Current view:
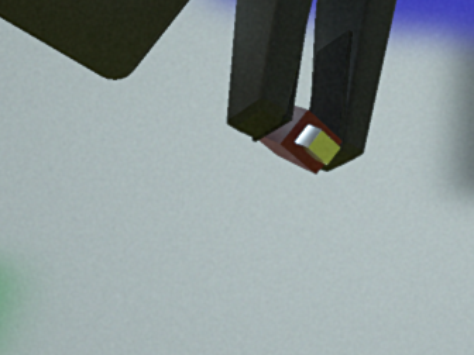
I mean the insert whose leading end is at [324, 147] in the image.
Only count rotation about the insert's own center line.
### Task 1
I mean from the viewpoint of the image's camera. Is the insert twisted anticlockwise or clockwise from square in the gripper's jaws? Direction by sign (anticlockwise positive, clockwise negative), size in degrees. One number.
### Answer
-13

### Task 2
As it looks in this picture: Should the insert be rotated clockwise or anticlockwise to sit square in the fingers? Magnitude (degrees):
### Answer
13° anticlockwise

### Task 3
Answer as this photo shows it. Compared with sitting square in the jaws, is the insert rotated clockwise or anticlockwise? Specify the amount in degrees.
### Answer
13° clockwise

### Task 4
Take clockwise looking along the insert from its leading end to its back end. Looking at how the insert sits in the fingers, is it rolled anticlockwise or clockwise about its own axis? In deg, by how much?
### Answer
13° clockwise
